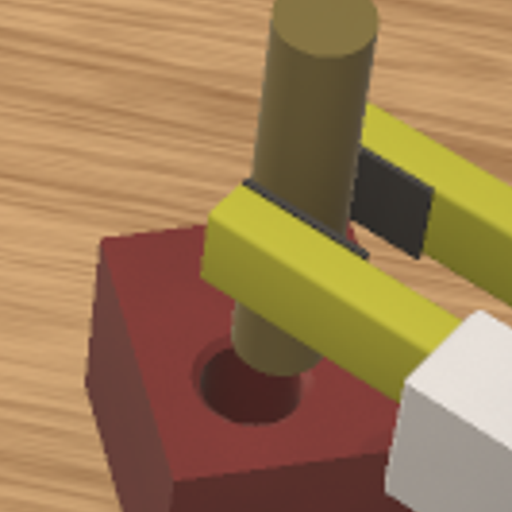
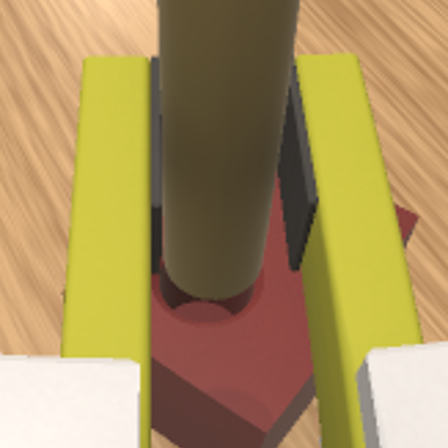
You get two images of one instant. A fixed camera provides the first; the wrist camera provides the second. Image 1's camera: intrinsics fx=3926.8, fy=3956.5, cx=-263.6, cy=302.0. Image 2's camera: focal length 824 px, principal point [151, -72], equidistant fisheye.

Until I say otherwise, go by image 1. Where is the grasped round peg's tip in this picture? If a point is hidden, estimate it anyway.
[280, 337]

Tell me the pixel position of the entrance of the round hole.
[252, 379]

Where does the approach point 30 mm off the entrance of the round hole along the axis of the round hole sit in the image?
[270, 260]

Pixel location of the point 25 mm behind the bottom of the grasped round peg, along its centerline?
[294, 238]

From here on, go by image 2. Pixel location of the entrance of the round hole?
[207, 277]

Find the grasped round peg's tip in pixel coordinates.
[213, 257]

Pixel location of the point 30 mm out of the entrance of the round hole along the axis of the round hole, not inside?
[217, 181]

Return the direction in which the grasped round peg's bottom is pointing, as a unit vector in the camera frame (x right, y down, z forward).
[0.02, 0.80, 0.60]

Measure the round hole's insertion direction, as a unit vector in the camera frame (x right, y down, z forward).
[0.00, 0.80, 0.60]

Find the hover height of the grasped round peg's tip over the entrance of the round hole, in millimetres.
13.9

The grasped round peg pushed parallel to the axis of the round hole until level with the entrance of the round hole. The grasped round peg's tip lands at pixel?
[208, 295]

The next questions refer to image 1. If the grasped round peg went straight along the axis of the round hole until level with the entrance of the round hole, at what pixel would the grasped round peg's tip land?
[271, 391]

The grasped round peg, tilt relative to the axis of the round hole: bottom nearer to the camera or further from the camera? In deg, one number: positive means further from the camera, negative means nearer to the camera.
+1

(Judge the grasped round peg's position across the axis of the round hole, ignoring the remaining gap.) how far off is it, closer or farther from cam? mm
closer, 1.9 mm

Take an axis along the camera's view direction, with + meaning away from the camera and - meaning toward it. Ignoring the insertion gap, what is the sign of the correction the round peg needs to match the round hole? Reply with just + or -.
+

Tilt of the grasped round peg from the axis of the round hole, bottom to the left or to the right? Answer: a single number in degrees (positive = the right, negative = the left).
+1

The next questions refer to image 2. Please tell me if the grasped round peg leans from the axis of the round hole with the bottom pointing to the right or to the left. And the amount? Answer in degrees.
1° right
